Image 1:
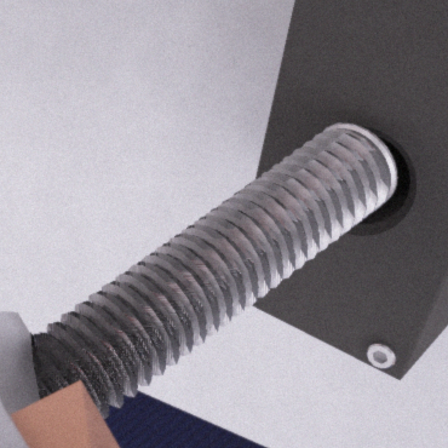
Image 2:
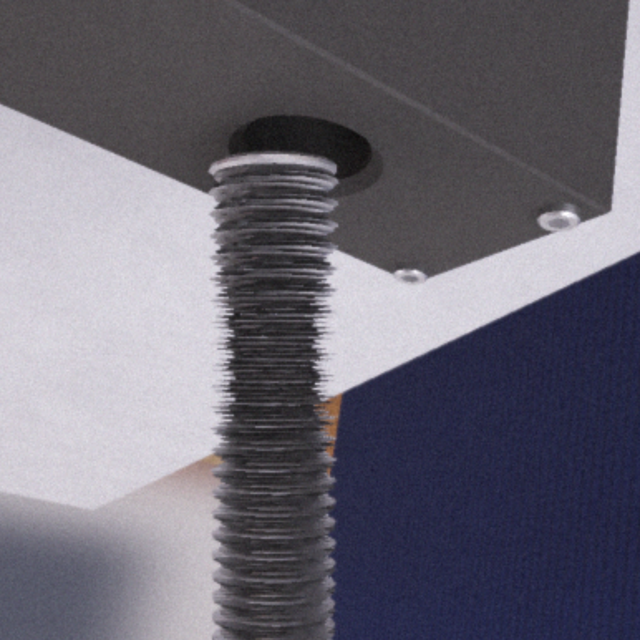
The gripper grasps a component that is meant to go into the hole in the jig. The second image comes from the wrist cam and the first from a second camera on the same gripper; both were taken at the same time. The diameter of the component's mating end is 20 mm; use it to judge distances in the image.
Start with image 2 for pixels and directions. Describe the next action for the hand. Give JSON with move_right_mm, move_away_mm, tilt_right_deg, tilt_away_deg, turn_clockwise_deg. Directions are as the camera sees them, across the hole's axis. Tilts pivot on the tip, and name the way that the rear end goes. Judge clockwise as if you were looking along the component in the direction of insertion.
{"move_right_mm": 4.7, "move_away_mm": 2.5, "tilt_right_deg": -10, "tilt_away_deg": -17, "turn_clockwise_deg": 0}
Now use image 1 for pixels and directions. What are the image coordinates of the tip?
(357, 164)
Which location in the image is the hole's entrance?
(356, 182)
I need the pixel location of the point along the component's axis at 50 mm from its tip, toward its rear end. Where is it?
(178, 295)
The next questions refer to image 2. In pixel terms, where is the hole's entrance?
(305, 159)
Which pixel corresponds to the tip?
(273, 164)
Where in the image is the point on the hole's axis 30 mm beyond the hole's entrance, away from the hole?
(274, 340)
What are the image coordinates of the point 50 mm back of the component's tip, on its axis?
(273, 490)
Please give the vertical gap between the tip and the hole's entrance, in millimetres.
3 mm
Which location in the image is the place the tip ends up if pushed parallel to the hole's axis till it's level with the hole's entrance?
(276, 145)
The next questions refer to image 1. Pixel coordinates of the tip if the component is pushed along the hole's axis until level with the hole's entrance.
(364, 159)
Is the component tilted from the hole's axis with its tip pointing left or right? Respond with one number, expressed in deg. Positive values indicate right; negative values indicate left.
10
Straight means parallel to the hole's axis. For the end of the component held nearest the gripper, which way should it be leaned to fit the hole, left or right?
right
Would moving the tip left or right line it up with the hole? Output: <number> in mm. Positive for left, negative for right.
0
